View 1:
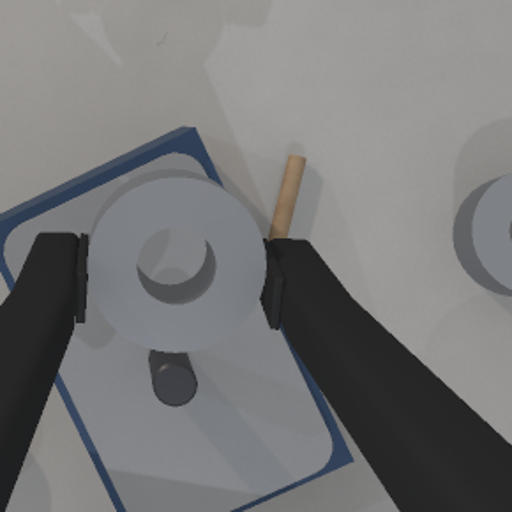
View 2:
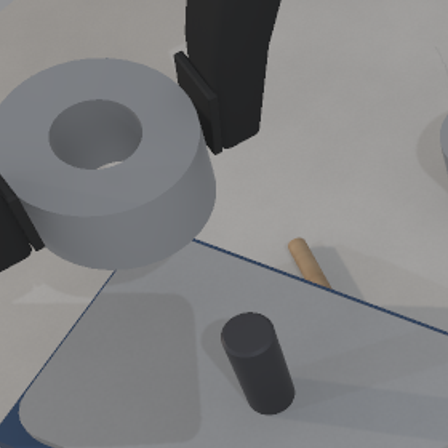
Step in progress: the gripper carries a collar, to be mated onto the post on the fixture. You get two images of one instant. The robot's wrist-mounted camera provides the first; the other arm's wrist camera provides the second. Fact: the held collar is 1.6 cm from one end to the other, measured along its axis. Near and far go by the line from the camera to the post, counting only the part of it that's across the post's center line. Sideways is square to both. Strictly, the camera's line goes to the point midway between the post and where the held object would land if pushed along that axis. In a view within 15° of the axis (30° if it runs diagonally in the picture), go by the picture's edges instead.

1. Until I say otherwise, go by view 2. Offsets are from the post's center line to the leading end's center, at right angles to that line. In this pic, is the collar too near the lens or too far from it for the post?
Too far
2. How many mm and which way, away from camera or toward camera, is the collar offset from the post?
27.7 mm away from the camera.
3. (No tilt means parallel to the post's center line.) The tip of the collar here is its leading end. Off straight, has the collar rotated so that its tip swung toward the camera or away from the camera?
Away from the camera
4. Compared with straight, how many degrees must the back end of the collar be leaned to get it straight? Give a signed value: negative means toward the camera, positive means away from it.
+4.3°
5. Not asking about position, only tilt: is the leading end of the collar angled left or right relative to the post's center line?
Left
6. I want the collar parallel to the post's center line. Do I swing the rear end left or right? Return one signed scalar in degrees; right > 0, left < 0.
-1.7
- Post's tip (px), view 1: (175, 385)
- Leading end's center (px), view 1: (170, 249)
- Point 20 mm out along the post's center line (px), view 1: (182, 411)
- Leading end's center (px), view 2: (122, 193)
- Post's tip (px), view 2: (247, 333)
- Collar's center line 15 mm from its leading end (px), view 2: (98, 138)
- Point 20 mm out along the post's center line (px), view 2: (222, 270)
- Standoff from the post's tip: 12.3 mm
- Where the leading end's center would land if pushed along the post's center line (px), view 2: (143, 235)
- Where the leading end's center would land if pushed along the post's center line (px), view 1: (166, 243)
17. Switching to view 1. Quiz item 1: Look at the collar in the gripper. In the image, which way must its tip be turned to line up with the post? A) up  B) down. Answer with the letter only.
B
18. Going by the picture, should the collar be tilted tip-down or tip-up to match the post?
tip-down
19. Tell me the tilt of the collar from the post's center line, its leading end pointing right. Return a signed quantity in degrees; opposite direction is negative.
-0.5
